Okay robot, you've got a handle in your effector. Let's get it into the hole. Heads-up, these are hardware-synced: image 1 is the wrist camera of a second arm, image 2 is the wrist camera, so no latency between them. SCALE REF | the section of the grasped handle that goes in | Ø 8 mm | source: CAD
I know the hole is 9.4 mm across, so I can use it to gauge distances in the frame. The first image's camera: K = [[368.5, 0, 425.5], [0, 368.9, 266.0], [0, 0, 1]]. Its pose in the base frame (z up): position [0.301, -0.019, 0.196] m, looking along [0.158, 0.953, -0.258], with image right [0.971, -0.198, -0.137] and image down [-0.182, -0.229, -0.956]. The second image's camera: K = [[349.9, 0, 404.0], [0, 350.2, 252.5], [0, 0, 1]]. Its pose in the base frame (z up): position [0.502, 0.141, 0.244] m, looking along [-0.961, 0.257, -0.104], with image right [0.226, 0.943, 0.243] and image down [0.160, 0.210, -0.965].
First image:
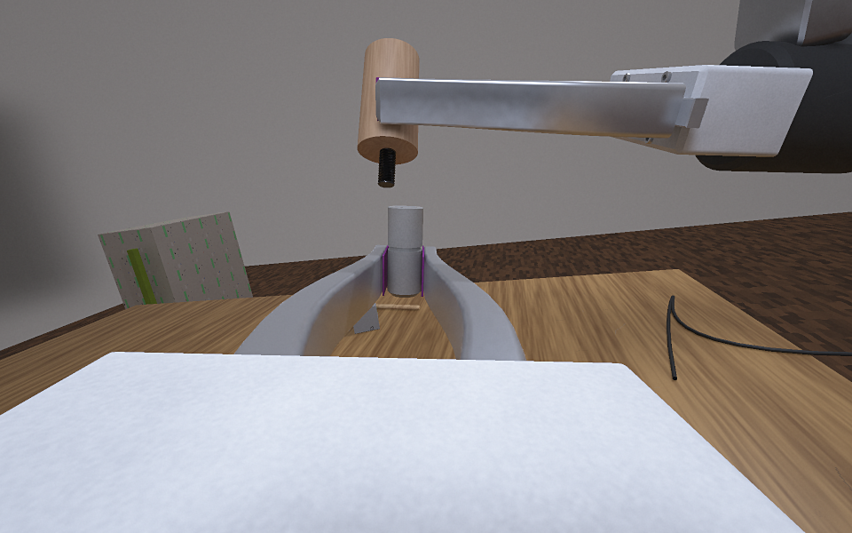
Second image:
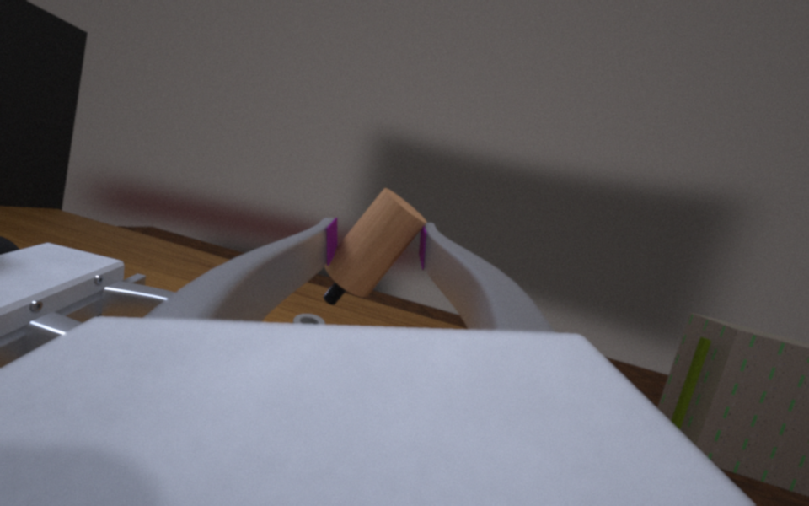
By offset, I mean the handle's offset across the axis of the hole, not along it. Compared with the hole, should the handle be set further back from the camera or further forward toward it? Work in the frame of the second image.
Further forward

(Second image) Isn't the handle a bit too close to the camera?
No

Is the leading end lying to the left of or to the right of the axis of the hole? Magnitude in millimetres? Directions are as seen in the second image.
7 mm right

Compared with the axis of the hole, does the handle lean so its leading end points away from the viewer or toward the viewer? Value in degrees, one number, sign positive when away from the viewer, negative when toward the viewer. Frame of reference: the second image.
3

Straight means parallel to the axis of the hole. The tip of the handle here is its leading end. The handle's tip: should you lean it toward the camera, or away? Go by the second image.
toward

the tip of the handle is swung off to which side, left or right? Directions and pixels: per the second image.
left

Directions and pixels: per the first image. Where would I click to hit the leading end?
[386, 185]

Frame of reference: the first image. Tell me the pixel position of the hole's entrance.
[405, 206]

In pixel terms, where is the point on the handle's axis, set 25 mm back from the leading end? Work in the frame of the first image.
[388, 135]

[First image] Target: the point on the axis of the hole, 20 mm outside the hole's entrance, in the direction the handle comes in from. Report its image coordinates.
[406, 161]

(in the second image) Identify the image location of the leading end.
[329, 300]

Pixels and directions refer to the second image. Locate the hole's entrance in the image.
[310, 321]

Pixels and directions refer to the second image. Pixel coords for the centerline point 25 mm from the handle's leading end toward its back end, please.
[356, 266]

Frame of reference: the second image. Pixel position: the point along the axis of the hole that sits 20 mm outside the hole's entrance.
[318, 286]

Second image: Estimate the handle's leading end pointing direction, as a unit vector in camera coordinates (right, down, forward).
[-0.63, 0.75, 0.22]

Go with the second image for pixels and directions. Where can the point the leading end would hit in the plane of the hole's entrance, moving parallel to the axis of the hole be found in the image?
[325, 315]

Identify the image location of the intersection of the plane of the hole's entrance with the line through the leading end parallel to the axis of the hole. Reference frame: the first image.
[386, 205]

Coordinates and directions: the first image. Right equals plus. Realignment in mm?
9 mm

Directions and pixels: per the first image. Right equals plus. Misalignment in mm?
-9 mm
